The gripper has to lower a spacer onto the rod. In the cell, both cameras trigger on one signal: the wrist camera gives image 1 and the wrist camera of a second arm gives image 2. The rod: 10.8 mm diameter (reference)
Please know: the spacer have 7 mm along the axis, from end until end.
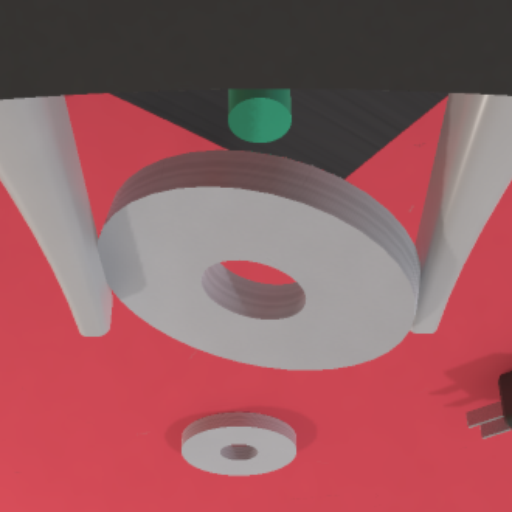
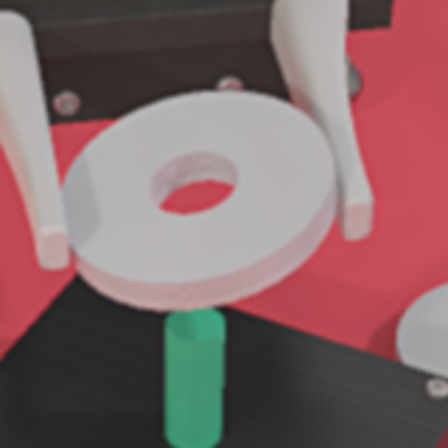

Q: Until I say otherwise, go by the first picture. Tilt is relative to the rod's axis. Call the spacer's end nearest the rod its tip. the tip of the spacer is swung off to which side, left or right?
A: right

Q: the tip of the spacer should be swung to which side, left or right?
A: left

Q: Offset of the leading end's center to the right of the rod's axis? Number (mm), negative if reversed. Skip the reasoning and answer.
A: 0.2

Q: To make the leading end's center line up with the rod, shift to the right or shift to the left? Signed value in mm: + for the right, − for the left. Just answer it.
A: -0.2

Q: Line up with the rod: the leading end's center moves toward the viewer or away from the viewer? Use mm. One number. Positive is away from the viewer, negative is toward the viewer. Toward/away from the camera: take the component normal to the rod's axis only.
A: -2.0

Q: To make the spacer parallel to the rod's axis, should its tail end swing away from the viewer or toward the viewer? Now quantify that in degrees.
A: toward, 3.7°

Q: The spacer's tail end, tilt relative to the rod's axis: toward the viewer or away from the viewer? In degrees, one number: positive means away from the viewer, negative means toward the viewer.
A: 3.7
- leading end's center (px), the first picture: (262, 255)
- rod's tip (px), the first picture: (259, 120)
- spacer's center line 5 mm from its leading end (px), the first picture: (255, 282)
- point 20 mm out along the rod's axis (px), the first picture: (260, 207)
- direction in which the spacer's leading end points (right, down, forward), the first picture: [0.20, -0.89, 0.40]
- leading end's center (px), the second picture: (200, 210)
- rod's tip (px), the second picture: (195, 323)
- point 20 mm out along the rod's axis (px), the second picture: (196, 239)
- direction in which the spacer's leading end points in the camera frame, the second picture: [0.23, 0.65, 0.72]
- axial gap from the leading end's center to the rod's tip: 27.9 mm
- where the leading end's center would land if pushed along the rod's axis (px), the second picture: (198, 330)
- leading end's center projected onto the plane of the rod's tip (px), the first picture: (261, 129)
